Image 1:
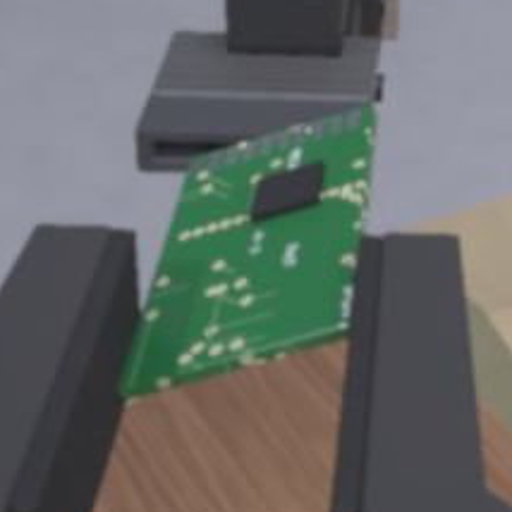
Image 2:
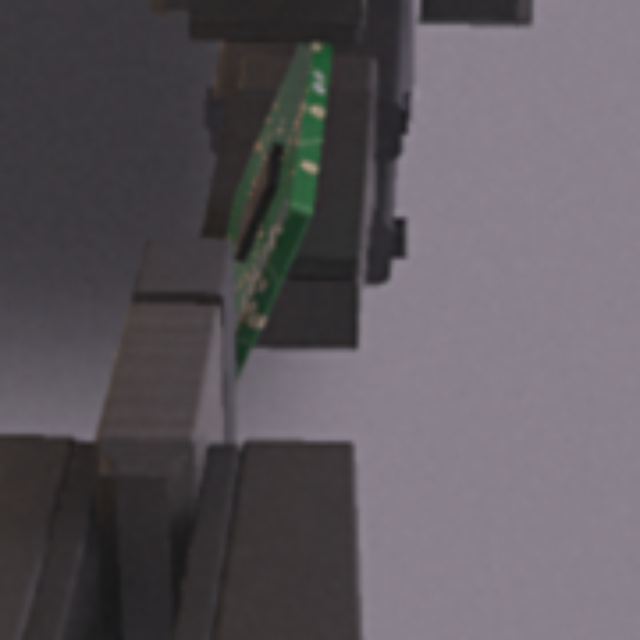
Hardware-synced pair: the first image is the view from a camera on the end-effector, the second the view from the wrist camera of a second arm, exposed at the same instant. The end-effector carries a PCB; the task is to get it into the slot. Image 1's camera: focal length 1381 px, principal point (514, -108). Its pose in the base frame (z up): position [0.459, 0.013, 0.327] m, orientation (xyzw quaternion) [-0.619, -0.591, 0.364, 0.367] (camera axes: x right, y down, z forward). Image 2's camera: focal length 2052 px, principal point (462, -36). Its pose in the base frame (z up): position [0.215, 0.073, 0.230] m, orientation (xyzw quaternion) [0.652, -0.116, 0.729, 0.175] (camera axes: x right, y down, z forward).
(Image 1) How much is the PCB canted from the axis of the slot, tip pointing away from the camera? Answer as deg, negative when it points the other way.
0

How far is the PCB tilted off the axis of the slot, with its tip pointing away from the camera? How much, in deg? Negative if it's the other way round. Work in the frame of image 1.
0

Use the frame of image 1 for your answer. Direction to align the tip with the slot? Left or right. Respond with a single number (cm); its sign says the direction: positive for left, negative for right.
+0.31

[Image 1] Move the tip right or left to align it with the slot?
Left

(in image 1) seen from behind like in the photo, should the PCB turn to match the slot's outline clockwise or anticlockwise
clockwise

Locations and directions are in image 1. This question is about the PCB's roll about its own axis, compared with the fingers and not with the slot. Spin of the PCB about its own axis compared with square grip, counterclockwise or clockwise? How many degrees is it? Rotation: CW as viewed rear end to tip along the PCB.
21° counterclockwise

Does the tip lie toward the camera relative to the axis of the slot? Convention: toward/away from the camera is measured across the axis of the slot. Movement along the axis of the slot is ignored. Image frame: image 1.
Yes

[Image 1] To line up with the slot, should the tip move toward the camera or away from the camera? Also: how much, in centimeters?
0.43 cm away

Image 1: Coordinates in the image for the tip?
(284, 136)

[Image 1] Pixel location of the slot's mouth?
(251, 154)

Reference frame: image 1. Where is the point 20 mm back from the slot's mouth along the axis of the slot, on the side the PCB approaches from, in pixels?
(222, 269)

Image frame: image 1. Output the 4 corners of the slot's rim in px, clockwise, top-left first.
(153, 144), (348, 149), (348, 164), (154, 159)

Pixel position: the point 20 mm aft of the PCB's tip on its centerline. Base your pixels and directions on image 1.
(259, 250)

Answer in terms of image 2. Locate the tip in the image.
(247, 332)

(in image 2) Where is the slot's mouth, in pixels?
(194, 391)

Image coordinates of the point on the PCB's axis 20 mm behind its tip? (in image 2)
(270, 190)

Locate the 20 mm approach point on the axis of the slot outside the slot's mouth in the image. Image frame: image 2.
(223, 242)

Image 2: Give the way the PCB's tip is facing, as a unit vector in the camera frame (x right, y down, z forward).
[0.00, 0.40, -0.92]

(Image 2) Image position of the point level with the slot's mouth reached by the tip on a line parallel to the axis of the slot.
(245, 346)

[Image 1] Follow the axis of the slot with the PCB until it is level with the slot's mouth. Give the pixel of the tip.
(286, 127)

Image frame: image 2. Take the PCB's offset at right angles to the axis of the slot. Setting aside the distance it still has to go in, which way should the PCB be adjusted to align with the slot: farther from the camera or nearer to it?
Farther

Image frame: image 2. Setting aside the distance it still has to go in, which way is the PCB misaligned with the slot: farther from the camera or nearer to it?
Nearer

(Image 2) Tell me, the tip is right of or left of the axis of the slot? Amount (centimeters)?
0.29 cm right
